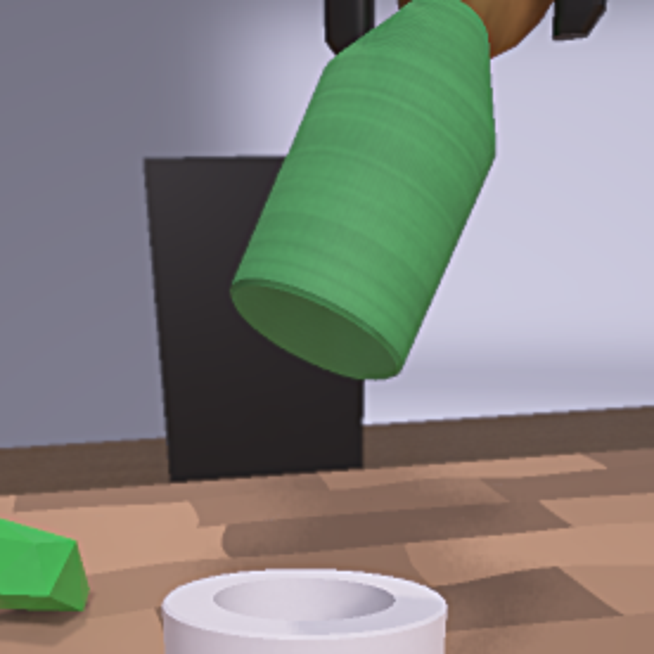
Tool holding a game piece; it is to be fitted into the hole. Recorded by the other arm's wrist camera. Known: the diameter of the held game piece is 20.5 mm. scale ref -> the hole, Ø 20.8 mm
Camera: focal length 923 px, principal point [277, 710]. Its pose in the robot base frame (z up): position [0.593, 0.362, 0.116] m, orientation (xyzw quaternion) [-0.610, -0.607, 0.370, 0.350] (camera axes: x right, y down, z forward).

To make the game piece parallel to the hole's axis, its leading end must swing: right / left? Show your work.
Leading end at [314, 336]
30 mm back along its center line: [429, 71]
If it were straight, that would be at [318, 3]
The difference has a component of 116.6 px right
At about 9.84 px/mm, that's 116.6 / 9.84 = 11.8 mm
Its tail end leans asin(11.8 / 30) = 23° that way, so its leading end points left
So: Right

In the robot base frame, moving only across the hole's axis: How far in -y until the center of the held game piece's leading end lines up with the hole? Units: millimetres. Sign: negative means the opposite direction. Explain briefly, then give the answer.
Move right ≈ -0.8 mm, along [0.02, 1.00, -0.02]
Move away from the camera ≈ -4.7 mm, along [-0.99, 0.02, -0.15]
y: -0.8 × 1.0 + -4.7 × 0.02 = -0.9 mm
So: 0.9

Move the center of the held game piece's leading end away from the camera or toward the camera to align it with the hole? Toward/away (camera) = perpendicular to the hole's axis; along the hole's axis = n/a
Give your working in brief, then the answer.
Leading end at [314, 336], hole at [304, 597]
Gap along the axis ≈ 27.9 mm
Pushed straight in, it lands at [311, 588]
Its miss has a component of 9.3 px away from the camera
Scale that way ≈ 1.96 px/mm
Offset = 9.3 / 1.96 = 4.7 mm
So: Toward

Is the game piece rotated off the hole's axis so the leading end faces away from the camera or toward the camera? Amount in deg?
17° toward

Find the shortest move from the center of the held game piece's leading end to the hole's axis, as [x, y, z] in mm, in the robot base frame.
[4.7, -0.9, 0.7]

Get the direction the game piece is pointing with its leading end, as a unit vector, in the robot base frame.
[0.38, -0.42, -0.82]

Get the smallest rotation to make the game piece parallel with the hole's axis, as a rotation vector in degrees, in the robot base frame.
[24, 15, 3]
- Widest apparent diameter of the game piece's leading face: 181 px
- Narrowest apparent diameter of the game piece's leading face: 56 px
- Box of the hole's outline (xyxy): [213, 578, 395, 620]
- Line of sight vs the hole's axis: 77°
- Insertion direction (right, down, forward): [0.00, 0.94, 0.35]
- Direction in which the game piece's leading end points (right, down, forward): [-0.40, 0.91, 0.07]
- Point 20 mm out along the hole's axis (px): [305, 414]
